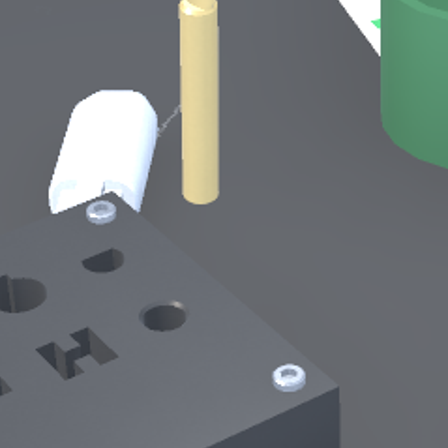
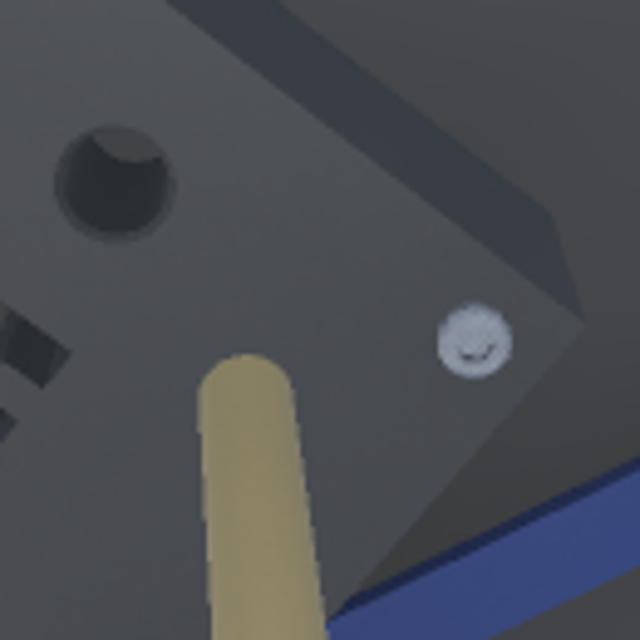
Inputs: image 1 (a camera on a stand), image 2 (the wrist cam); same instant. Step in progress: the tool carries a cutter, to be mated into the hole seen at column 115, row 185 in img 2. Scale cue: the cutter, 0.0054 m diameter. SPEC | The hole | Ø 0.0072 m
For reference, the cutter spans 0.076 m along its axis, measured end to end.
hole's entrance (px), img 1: (164, 315)
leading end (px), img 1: (200, 195)
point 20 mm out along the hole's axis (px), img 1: (155, 213)
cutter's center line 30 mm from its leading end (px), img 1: (198, 27)
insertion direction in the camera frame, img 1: [0.07, 0.79, 0.60]
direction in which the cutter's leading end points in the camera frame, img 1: [0.03, 0.75, 0.66]
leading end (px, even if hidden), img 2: (245, 394)
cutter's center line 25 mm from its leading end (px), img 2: (266, 604)
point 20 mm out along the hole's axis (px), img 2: (90, 277)
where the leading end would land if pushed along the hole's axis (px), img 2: (256, 250)
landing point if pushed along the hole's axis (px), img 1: (210, 341)

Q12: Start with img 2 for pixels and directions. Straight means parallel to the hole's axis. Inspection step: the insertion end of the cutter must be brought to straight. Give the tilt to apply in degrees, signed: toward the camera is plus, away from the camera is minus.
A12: -2.5°

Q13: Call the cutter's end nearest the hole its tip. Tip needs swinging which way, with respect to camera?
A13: Away from the camera.

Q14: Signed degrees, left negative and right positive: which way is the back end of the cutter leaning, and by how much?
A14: +4.3°

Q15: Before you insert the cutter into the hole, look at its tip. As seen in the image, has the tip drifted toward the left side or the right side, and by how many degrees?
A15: The left side, 4.3 degrees

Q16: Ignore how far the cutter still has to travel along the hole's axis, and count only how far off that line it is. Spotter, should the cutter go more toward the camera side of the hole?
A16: Yes

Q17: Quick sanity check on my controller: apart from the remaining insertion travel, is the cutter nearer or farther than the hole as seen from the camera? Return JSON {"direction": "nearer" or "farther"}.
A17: {"direction": "farther"}
